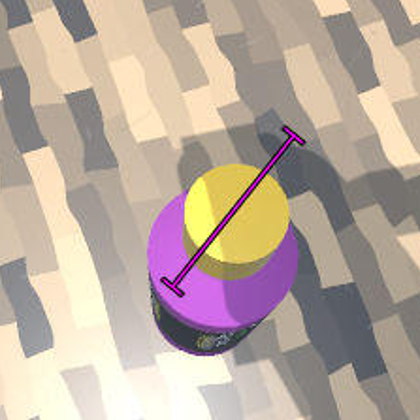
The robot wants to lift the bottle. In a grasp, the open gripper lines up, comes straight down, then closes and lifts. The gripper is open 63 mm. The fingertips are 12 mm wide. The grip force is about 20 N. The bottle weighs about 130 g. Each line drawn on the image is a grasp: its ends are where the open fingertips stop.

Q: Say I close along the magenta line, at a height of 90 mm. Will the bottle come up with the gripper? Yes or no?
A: Yes
